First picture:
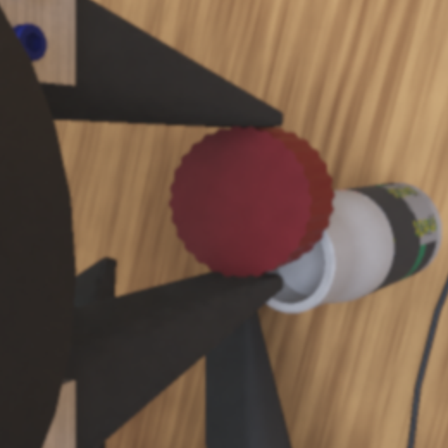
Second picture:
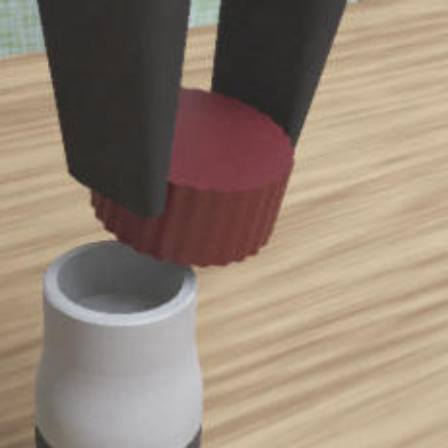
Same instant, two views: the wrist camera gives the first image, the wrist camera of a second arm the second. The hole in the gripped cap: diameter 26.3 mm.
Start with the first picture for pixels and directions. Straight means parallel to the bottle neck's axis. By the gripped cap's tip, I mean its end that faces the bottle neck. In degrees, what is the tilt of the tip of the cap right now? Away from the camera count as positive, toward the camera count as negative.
+11°
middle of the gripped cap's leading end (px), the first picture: (267, 196)
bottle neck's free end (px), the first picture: (287, 260)
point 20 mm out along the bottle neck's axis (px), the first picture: (233, 274)
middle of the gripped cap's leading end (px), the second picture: (181, 206)
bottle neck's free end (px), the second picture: (120, 277)
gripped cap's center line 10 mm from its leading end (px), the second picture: (193, 157)
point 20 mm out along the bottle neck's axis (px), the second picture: (121, 165)
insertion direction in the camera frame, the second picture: [-0.03, 0.89, 0.45]
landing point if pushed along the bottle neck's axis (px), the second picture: (180, 241)
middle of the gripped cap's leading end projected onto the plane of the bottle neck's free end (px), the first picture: (284, 194)

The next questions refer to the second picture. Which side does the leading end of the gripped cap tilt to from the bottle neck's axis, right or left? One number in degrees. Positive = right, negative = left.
-9

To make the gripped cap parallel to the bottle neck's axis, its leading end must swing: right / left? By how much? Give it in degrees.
9 deg right
